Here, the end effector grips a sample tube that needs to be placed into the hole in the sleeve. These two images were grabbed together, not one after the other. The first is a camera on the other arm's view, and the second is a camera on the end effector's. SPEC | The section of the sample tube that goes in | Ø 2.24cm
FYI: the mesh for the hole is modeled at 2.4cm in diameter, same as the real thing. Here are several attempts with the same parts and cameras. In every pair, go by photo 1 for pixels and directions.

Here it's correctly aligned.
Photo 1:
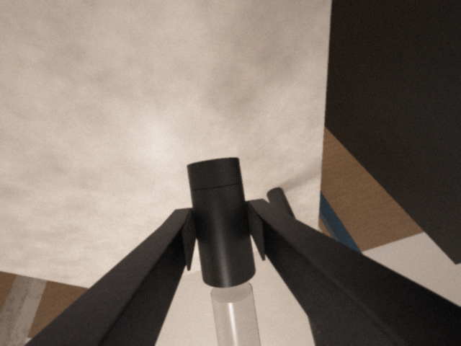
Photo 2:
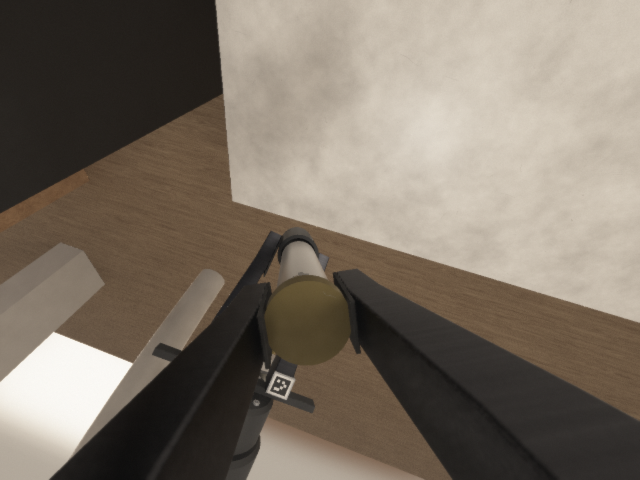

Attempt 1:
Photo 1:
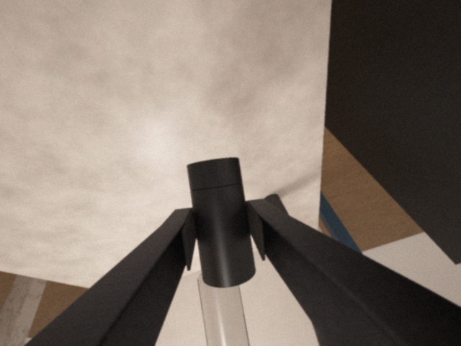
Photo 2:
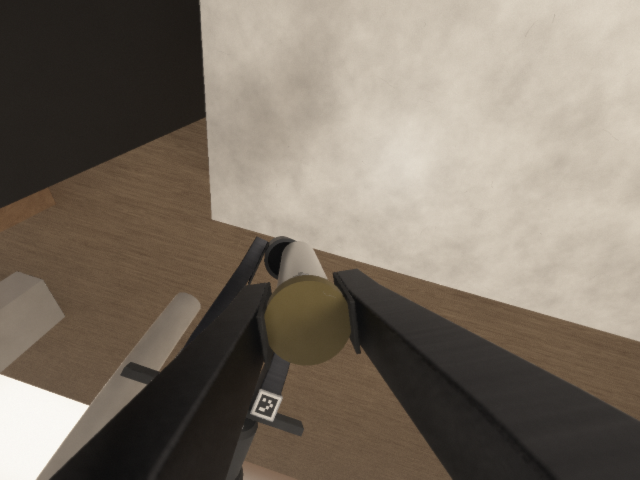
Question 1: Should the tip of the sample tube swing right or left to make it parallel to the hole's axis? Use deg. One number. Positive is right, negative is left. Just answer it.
1
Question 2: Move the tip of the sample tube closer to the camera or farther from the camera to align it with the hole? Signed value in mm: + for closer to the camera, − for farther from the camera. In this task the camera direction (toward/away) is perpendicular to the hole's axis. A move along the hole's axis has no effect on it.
5
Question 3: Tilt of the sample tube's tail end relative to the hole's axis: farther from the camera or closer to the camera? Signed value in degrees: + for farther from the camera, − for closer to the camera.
-7
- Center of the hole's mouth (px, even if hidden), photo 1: (229, 272)
